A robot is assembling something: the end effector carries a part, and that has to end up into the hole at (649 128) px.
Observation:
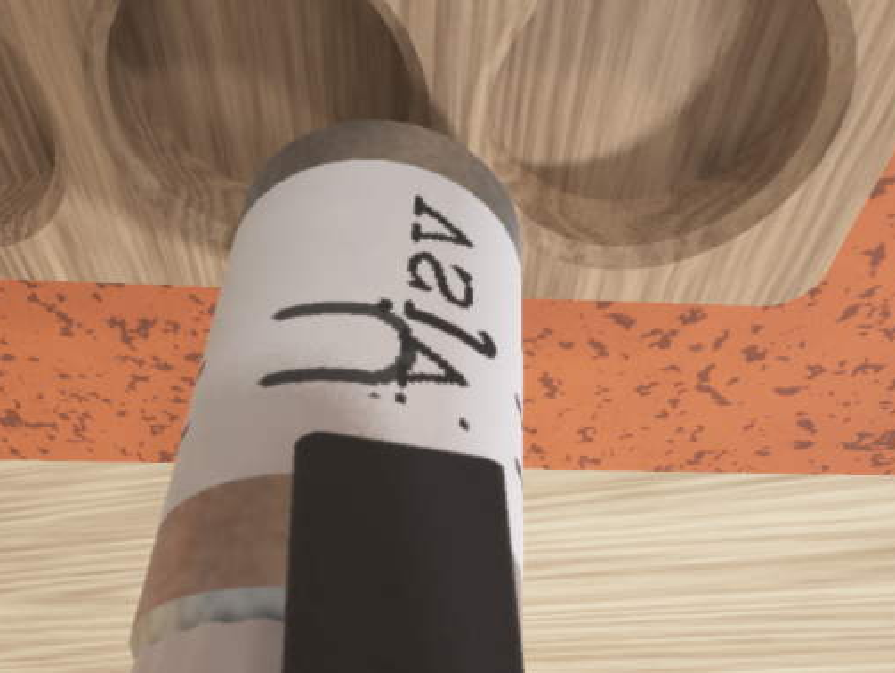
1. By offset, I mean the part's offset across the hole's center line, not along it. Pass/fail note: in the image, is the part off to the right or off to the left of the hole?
Off to the left

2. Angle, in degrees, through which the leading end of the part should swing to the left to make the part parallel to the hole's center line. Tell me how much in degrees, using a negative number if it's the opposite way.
0

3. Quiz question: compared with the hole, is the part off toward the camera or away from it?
Away from it

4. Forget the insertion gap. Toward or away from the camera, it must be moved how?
Toward the camera

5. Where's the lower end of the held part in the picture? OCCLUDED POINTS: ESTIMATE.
[380, 240]

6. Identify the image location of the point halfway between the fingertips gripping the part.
[342, 564]

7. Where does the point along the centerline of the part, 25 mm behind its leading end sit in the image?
[360, 400]

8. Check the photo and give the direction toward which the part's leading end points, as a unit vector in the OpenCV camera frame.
[0.10, -0.85, 0.52]

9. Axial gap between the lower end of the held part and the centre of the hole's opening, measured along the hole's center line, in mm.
4.5 mm

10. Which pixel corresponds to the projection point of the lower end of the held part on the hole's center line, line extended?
[653, 154]

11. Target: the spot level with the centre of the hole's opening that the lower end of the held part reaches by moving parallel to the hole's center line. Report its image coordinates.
[383, 215]

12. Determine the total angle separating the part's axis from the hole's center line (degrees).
1°
